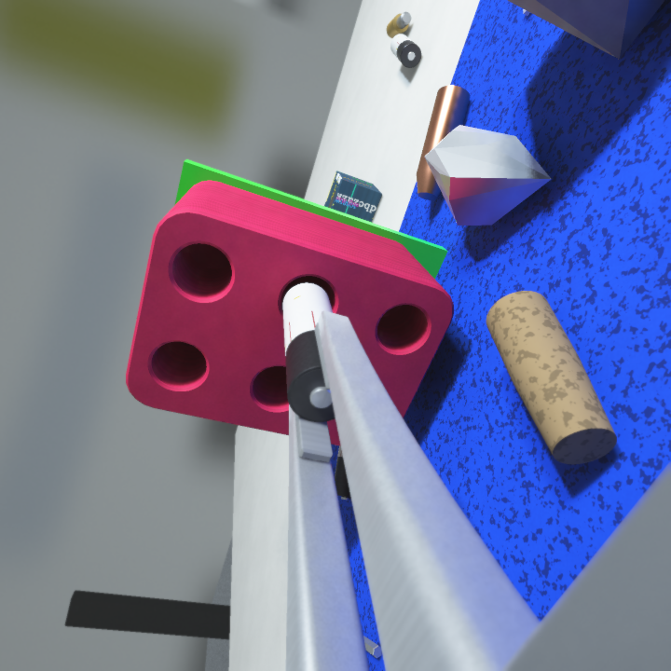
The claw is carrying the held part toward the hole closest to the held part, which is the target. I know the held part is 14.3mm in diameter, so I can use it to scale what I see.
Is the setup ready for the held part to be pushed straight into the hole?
Yes. It's lined up and straight, so guide it straight in.
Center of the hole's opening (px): (308, 303)
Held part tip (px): (306, 304)
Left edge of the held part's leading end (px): (283, 308)
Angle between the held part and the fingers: 0 deg
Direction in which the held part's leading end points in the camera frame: [-0.12, -0.44, 0.89]
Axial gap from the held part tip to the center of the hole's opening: 2.2 mm
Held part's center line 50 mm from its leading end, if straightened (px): (322, 396)
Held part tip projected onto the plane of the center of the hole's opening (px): (305, 301)
